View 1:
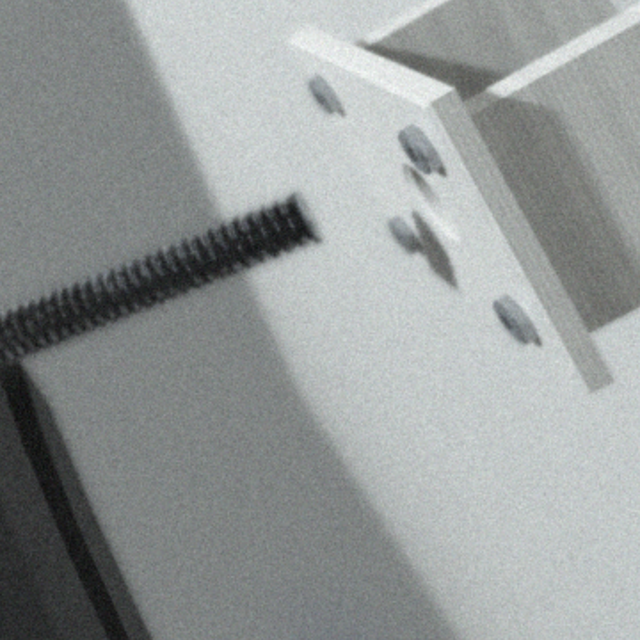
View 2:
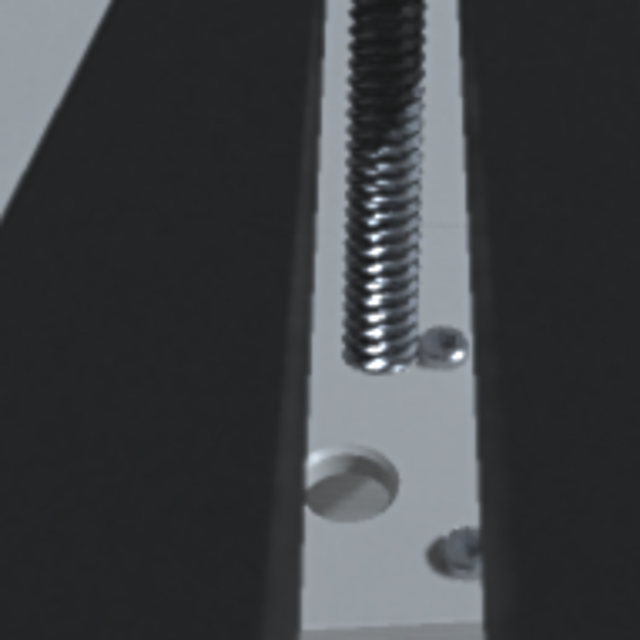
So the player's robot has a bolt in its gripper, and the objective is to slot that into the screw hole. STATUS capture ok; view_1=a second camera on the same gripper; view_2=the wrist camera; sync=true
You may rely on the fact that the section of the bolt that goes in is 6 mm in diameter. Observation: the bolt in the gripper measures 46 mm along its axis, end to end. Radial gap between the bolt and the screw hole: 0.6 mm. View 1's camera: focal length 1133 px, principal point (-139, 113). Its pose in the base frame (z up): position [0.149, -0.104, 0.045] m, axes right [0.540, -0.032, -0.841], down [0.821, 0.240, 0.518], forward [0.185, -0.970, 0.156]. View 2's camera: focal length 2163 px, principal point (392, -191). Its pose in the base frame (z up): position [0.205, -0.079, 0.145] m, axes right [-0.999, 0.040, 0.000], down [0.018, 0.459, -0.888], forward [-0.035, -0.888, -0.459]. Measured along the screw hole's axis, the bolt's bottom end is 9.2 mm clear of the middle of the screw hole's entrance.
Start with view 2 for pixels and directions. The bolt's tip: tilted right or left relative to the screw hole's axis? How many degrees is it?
left, 1°

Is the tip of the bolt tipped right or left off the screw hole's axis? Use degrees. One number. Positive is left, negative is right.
1

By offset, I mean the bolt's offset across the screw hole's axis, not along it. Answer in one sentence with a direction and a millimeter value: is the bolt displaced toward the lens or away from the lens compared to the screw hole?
It is displaced 3.7 mm away from the lens.

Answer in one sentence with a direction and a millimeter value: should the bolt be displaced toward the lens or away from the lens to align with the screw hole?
It should be displaced 3.7 mm toward the lens.

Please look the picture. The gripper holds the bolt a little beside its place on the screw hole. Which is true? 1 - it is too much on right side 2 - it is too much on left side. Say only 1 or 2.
1

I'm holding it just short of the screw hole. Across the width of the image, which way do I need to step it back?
To the left.

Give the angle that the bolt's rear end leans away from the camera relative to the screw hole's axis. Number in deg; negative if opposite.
14

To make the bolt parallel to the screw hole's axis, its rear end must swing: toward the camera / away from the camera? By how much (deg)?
toward, 14°
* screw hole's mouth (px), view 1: (430, 202)
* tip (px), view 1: (311, 215)
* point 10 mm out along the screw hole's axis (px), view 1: (331, 257)
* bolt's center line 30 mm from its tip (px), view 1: (34, 325)
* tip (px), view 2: (379, 358)
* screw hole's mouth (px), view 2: (346, 482)
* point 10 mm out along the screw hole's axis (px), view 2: (344, 384)
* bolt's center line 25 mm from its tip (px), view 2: (386, 52)
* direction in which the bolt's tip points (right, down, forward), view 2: [-0.02, 0.97, 0.23]
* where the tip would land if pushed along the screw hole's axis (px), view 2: (380, 447)
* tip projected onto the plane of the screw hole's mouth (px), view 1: (399, 166)
